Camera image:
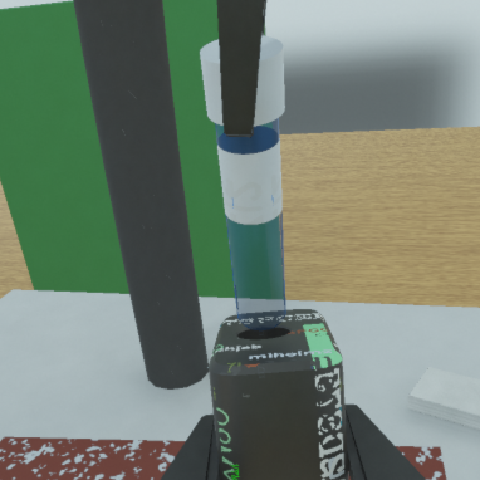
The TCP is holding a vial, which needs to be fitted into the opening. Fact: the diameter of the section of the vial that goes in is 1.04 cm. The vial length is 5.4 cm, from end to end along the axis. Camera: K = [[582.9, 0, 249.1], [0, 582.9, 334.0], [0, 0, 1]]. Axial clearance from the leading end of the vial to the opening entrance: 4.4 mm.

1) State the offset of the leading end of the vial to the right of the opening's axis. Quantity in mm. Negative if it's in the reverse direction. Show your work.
Leading end at [261, 315], opening at [263, 332]
Gap along the axis ≈ 4.4 mm
Pushed straight in, it lands at [263, 335]
Its miss has a component of 0.3 px left
Scale that way ≈ 4.61 px/mm
Offset = 0.3 / 4.61 = 0.1 mm
Answer: -0.1
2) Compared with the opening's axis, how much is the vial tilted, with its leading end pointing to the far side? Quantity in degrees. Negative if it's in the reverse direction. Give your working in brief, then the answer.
If it were straight, the vial would be seen about 77° from end-on
It's seen about 48° from end-on
Its rear end leans 77 - 48 = 29° to the near side, so its leading end points to the far side
Answer: 29
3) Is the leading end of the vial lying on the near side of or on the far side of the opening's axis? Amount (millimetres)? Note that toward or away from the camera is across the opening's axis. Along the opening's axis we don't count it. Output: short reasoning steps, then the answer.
Leading end at [261, 315], opening at [263, 332]
Gap along the axis ≈ 4.4 mm
Pushed straight in, it lands at [263, 335]
Its miss has a component of 3.7 px to the near side
Scale that way ≈ 1.15 px/mm
Offset = 3.7 / 1.15 = 3.2 mm
Answer: 3.2 mm to the near side
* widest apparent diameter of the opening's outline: 53 px
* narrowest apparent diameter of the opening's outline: 13 px
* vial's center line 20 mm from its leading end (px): [255, 237]
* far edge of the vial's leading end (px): [260, 301]
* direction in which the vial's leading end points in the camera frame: [0.07, 0.72, 0.69]
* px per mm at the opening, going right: 4.6
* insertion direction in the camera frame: [0.09, 0.96, 0.25]
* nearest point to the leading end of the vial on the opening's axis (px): [261, 312]
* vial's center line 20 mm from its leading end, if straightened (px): [253, 220]
